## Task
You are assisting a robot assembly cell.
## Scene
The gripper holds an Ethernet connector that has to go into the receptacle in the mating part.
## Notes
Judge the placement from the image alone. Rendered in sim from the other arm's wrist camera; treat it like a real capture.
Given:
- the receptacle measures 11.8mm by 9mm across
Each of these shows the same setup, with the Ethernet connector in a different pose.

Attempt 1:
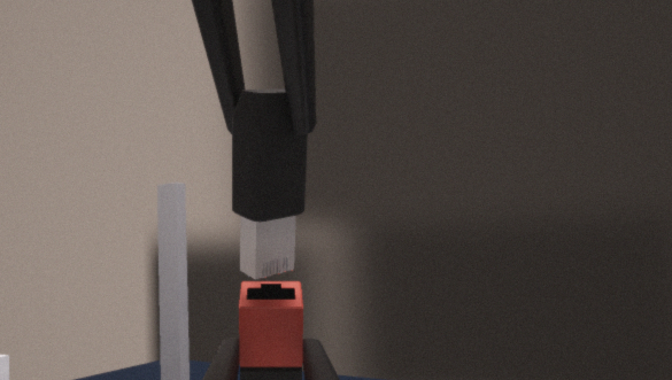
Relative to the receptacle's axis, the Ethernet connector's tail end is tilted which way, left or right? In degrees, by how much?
Right, 1°

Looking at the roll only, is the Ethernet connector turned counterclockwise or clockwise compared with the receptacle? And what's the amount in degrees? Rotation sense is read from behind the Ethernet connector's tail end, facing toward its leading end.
Counterclockwise, 36°

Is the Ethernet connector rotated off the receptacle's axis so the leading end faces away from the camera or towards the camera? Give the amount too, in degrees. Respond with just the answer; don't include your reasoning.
Towards, 1°

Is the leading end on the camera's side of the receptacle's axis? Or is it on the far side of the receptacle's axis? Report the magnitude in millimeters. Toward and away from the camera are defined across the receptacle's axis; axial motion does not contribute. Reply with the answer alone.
Far side, 3.1 mm

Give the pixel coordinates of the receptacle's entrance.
(271, 293)

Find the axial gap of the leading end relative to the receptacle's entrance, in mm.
4.7 mm

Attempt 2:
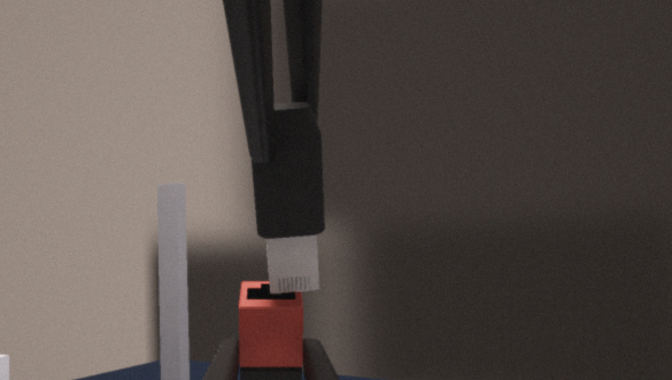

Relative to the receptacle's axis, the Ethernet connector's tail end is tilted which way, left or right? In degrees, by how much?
Left, 4°

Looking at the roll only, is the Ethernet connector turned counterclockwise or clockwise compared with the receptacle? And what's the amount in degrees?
Counterclockwise, 3°

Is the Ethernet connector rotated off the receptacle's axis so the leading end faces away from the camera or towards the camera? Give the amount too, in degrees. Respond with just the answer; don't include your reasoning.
Away, 2°

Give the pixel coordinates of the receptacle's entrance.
(271, 293)

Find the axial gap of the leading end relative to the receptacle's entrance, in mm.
2.0 mm

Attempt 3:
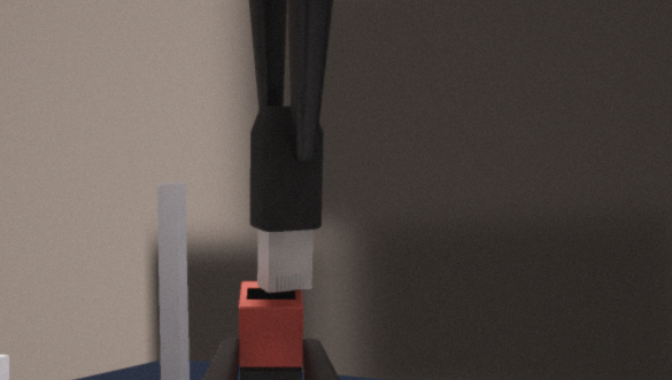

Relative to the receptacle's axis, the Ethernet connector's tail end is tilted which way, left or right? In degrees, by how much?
0°

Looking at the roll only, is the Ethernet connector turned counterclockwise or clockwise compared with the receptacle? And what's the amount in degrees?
Counterclockwise, 24°

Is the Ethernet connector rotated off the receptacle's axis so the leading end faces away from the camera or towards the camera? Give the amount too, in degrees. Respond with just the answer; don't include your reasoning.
Towards, 10°

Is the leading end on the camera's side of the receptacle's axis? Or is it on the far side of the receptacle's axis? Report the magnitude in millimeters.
Far side, 1.0 mm

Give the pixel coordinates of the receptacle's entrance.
(271, 293)

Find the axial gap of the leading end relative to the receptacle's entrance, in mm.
1.1 mm

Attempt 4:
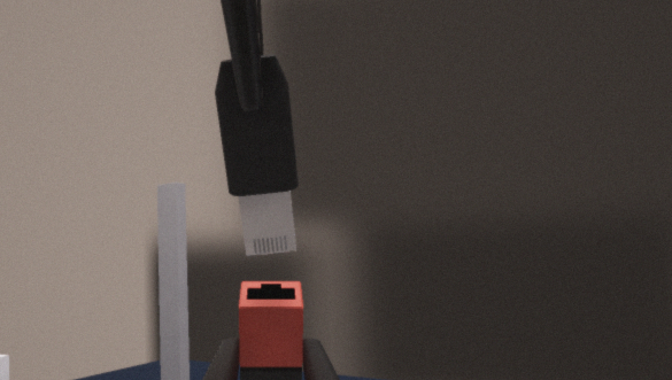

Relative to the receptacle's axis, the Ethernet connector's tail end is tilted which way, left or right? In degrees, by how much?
Left, 6°

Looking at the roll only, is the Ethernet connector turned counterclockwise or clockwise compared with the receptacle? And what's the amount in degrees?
0°

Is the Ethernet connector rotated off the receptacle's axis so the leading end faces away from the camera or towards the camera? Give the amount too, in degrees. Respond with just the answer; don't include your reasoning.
0°

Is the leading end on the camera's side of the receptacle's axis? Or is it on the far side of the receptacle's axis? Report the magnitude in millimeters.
Camera's side, 1.4 mm

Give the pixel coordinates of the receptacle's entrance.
(271, 293)

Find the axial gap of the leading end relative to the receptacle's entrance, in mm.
12.3 mm

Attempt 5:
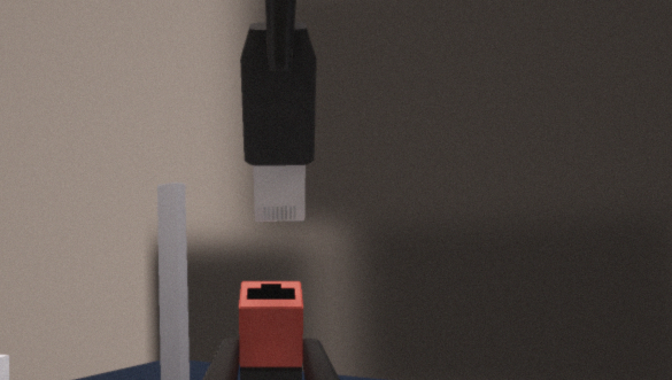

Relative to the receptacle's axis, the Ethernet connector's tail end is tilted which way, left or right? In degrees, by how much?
Left, 1°

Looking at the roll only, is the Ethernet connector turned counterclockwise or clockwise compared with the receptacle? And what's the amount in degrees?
0°

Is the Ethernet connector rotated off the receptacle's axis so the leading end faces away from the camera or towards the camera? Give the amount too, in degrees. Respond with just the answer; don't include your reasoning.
Away, 9°

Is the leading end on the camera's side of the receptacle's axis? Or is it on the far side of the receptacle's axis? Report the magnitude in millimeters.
Far side, 3.2 mm

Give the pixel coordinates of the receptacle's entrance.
(271, 293)

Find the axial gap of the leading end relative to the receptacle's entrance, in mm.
19.0 mm

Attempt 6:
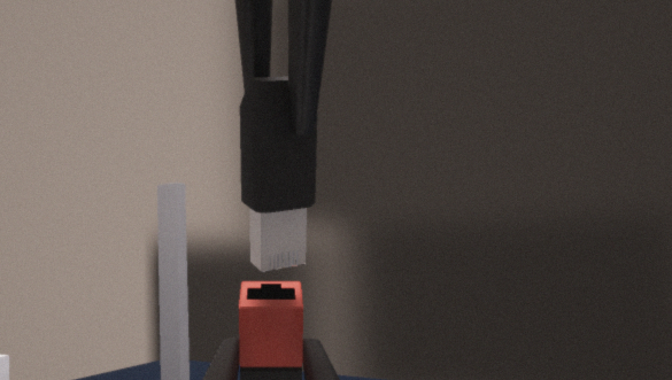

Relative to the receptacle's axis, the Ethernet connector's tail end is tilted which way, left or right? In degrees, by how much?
0°

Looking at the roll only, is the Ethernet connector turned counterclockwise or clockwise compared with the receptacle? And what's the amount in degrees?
Counterclockwise, 24°

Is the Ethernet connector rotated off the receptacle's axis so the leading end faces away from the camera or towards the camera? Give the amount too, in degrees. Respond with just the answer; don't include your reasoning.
0°

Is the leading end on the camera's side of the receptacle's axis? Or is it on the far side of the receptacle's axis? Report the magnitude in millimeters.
Far side, 0.8 mm

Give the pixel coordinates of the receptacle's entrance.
(271, 293)

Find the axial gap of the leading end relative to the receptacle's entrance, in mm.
7.6 mm

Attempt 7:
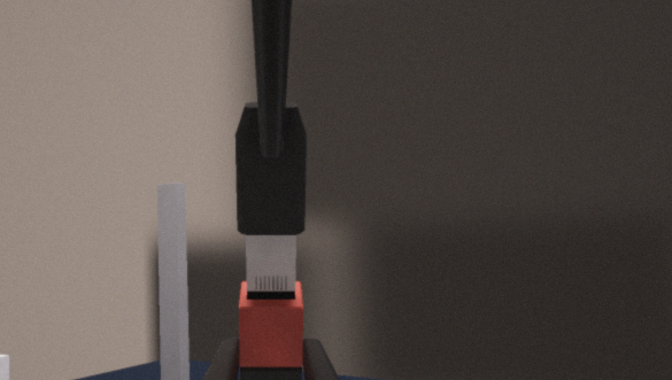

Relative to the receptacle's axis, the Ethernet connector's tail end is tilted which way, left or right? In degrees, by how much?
0°

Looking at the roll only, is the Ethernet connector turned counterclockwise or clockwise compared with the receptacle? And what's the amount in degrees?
0°

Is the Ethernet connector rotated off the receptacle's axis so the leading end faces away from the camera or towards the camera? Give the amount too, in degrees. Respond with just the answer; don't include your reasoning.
0°

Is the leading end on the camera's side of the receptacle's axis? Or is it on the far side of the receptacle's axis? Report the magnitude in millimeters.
0.0 mm

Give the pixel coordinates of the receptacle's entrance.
(271, 293)

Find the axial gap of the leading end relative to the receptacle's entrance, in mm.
2.1 mm

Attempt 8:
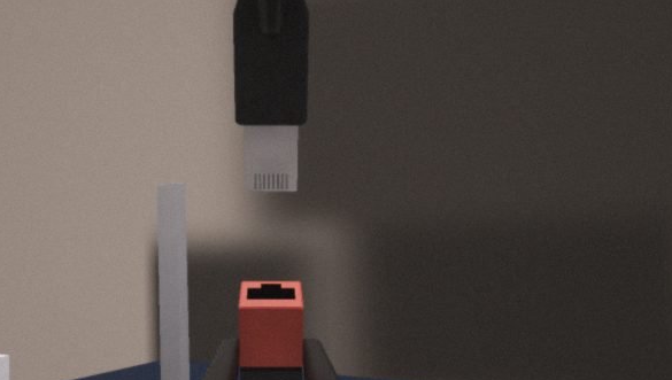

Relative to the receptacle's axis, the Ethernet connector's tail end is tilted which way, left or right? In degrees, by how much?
0°

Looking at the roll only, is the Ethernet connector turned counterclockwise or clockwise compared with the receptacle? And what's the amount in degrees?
0°

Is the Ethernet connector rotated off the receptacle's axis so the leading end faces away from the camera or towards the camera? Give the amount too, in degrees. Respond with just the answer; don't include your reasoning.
0°

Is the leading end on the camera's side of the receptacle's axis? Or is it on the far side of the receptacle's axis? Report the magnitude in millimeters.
0.0 mm

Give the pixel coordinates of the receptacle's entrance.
(271, 293)

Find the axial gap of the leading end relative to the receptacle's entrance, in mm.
26.8 mm
